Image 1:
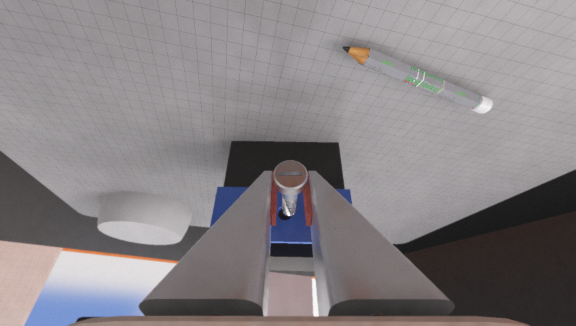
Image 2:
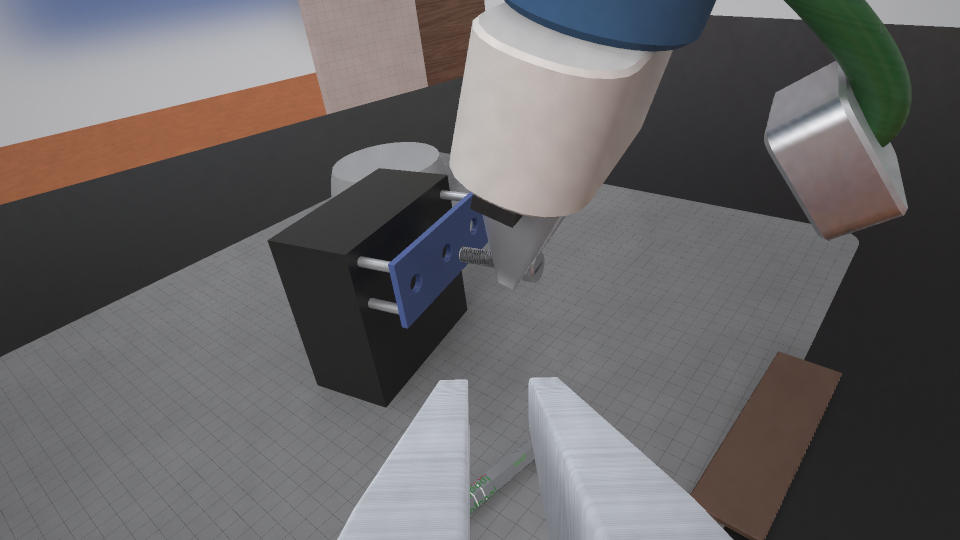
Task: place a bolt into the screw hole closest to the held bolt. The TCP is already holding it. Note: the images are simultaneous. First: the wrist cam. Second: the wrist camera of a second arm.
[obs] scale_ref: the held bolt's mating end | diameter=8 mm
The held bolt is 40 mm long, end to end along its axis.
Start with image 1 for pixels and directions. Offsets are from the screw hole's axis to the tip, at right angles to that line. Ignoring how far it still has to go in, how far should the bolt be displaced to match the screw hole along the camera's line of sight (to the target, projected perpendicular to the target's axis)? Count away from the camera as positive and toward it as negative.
+2.1 mm
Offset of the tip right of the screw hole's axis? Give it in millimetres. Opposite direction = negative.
2.5
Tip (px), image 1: (288, 209)
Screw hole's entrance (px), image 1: (284, 213)
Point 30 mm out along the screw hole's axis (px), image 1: (284, 190)
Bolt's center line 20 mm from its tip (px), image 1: (289, 194)
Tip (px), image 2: (462, 254)
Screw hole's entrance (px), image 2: (447, 252)
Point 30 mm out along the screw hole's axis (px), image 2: (501, 261)
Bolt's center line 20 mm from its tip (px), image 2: (499, 260)
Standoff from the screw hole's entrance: 10.3 mm
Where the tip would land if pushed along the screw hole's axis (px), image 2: (444, 251)
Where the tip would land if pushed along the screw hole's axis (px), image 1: (288, 216)
